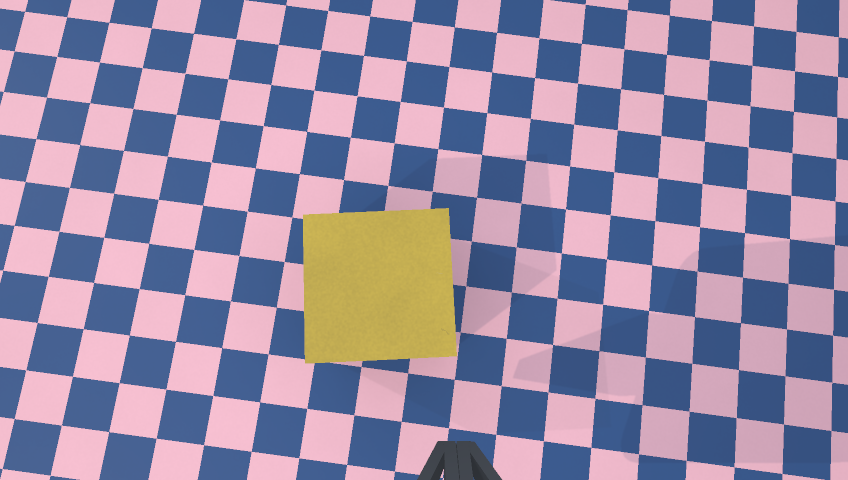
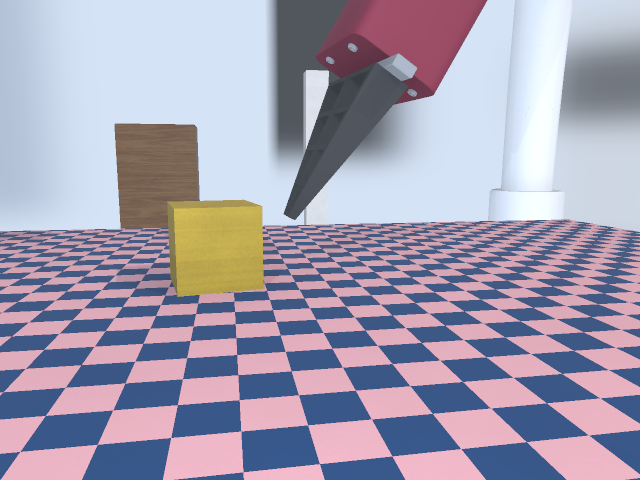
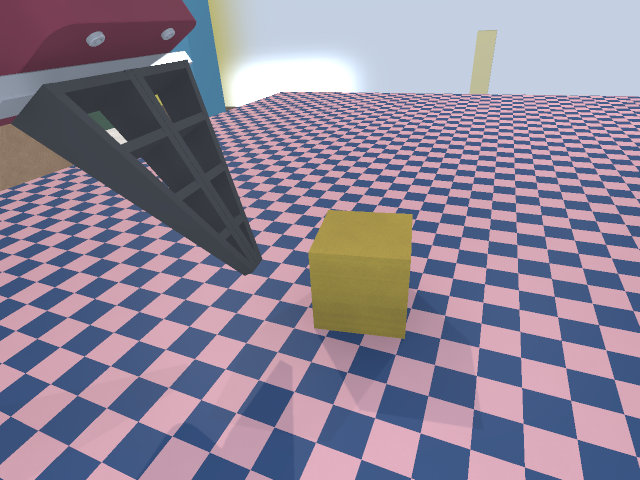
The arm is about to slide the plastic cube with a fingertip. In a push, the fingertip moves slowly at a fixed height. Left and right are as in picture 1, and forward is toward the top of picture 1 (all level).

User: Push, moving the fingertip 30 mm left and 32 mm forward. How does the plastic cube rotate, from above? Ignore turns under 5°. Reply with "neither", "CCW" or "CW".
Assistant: CW

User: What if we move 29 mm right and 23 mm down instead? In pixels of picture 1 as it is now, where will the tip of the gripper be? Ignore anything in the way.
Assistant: [548, 433]

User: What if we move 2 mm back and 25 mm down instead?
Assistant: [450, 438]
